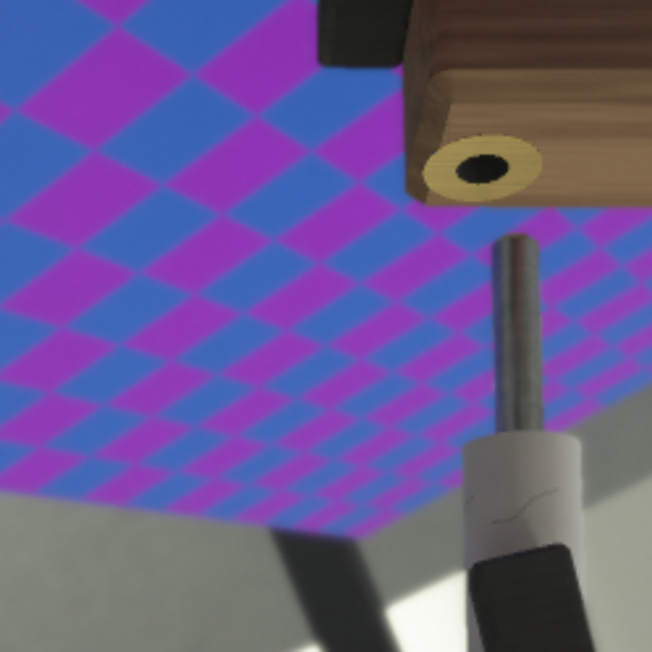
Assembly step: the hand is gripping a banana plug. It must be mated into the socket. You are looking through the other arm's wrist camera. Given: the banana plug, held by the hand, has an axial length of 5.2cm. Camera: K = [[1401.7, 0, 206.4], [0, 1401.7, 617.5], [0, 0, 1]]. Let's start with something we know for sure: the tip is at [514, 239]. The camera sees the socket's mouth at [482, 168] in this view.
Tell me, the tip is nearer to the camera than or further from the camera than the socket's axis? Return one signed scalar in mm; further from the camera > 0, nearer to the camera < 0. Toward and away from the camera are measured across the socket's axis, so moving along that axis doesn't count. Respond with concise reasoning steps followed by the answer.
Tip at [514, 239], socket at [482, 168]
Gap along the axis ≈ 11.7 mm
Pushed straight in, it lands at [508, 118]
Its miss has a component of 47.4 px nearer to the camera
Scale that way ≈ 6.42 px/mm
Offset = 47.4 / 6.42 = 7.4 mm
So: -7.4
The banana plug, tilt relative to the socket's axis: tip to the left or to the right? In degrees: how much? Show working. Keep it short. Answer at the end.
Tip at [514, 239]
20 mm back along its center line: [521, 470]
If it were straight, that would be at [524, 461]
The difference has a component of 3.5 px to the left
At about 12.6 px/mm, that's 3.5 / 12.6 = 0.3 mm
Its rear end leans asin(0.3 / 20) = 1° that way, so its tip points to the right
So: Right, 1°
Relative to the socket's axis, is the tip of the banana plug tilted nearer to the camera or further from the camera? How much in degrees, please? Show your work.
Tip at [514, 239]
20 mm back along its center line: [521, 470]
If it were straight, that would be at [524, 461]
The difference has a component of 9.7 px further from the camera
At about 4.37 px/mm, that's 9.7 / 4.37 = 2.2 mm
Its rear end leans asin(2.2 / 20) = 6° that way, so its tip points nearer to the camera
So: Nearer, 6°
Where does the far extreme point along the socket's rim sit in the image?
[483, 183]
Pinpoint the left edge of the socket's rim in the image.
[456, 171]
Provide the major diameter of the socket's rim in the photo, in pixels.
53 px
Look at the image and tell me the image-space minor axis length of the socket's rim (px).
29 px
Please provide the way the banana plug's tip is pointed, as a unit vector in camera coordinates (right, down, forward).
[0.00, -0.99, 0.15]
